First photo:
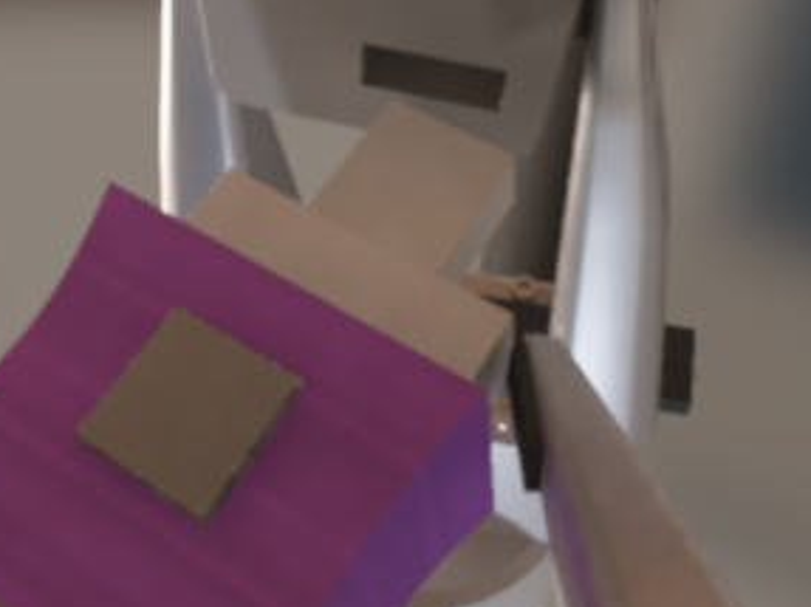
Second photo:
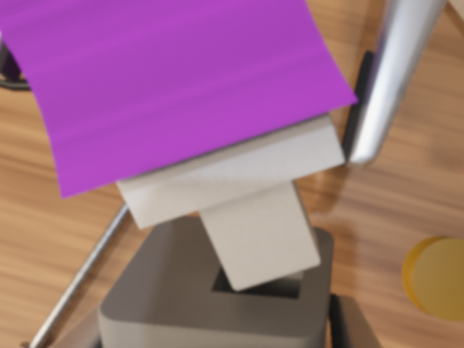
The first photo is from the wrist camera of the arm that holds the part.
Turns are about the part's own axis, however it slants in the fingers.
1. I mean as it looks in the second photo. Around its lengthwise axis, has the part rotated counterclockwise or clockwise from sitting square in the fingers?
Counterclockwise

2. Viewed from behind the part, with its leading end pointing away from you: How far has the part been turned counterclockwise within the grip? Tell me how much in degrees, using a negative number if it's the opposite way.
9

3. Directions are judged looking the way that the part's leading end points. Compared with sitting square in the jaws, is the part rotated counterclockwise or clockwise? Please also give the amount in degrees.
9° counterclockwise

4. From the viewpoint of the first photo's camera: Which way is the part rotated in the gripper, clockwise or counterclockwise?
Counterclockwise
